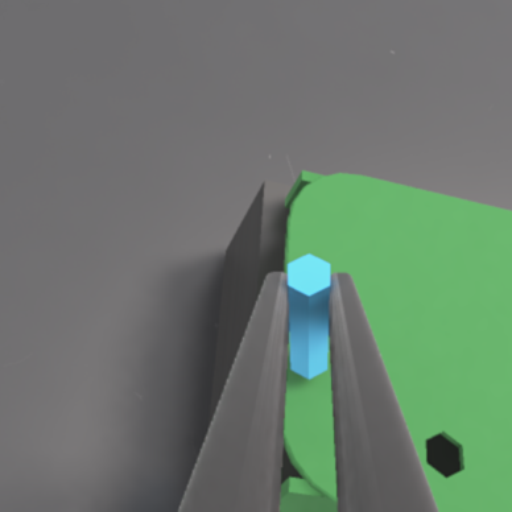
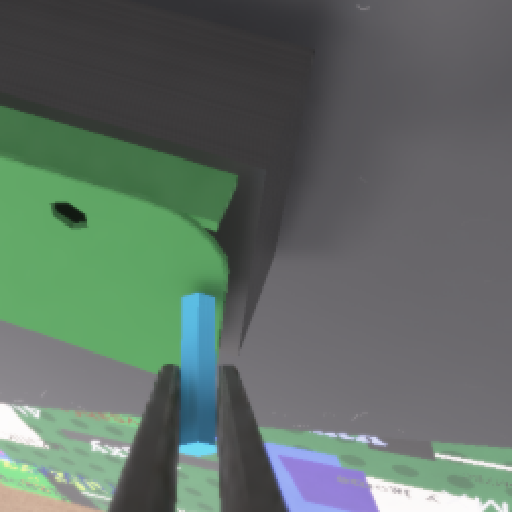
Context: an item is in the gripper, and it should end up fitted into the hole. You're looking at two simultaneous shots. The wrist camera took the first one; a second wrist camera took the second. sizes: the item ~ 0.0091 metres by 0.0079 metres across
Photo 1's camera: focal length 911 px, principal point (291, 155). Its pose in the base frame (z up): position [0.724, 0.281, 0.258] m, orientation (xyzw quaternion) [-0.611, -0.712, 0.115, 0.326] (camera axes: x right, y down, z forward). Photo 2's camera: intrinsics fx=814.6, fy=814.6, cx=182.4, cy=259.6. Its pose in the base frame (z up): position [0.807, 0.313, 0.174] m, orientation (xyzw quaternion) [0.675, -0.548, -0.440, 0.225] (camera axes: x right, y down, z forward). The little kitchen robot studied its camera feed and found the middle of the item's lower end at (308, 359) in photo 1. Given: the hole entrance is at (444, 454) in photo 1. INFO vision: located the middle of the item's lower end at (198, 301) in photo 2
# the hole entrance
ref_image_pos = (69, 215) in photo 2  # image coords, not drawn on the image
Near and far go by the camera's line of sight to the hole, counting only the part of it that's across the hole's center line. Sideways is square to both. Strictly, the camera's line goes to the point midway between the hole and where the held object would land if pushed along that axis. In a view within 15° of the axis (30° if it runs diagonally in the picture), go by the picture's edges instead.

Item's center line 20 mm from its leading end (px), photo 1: (309, 316)
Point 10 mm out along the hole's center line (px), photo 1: (466, 439)
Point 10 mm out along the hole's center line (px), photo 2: (50, 248)
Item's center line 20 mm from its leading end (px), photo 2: (198, 379)
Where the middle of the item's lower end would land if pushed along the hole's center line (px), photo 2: (202, 292)
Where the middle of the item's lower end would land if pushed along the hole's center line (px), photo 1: (304, 364)
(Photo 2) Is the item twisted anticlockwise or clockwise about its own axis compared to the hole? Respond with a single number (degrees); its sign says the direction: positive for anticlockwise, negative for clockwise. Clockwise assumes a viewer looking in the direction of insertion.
1
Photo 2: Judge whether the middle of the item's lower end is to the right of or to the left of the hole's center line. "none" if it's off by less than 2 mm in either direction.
Right
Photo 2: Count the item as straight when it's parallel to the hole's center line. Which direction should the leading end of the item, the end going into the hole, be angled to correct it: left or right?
right
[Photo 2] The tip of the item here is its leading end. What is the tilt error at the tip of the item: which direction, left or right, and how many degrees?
Left, 19°
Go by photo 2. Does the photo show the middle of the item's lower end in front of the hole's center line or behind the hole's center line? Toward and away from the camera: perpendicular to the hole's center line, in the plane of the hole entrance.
Behind
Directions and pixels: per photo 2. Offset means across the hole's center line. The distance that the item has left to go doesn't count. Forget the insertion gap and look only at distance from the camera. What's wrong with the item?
Too far from the camera.
